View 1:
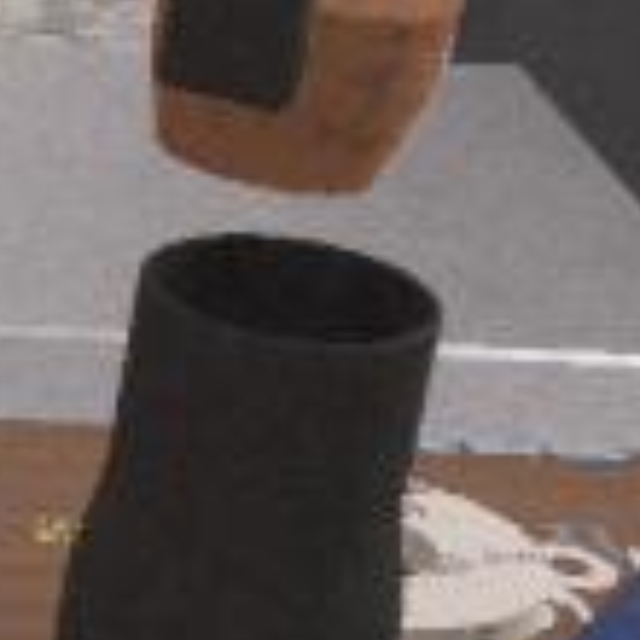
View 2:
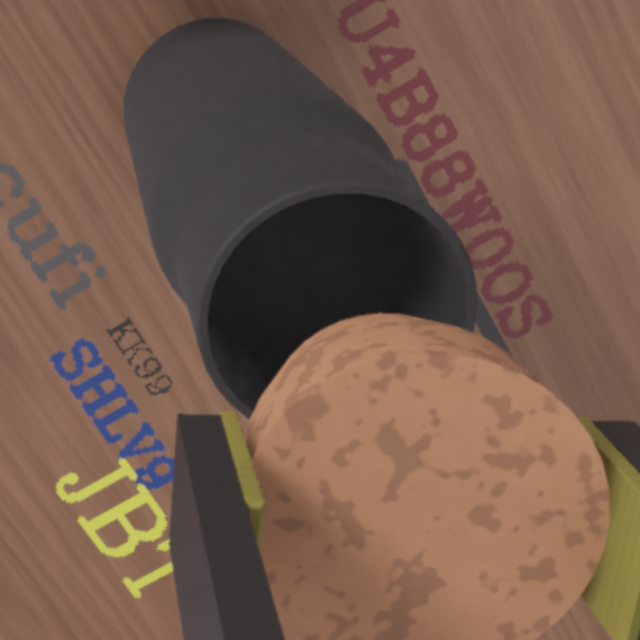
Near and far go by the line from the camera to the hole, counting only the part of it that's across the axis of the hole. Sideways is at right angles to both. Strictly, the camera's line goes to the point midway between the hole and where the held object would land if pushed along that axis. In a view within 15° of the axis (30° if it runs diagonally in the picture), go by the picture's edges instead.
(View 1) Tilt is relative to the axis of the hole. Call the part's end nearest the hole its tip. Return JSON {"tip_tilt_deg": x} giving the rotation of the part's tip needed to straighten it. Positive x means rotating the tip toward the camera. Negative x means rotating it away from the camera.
{"tip_tilt_deg": -5.0}

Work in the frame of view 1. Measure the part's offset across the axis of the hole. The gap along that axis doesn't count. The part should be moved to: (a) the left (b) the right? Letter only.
b

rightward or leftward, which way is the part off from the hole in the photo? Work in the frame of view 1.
leftward

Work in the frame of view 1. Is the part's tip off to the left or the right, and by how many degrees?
The left, 4.4°

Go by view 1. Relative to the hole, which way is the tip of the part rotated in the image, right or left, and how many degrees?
Left, 4.4 degrees
